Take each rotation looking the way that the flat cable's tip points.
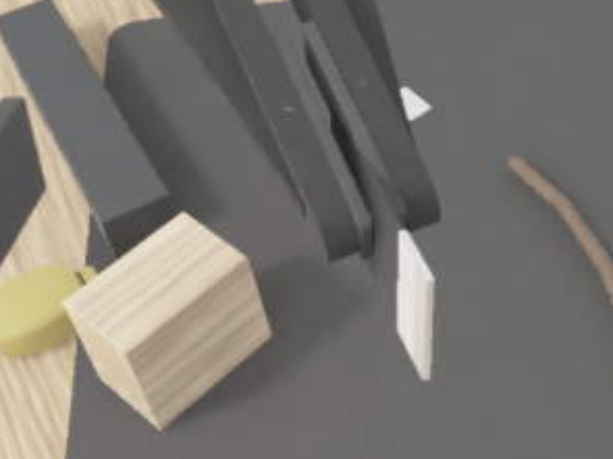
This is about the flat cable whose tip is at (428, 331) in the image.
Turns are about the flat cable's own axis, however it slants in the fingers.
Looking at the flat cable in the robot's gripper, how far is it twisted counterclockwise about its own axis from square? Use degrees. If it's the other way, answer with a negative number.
11
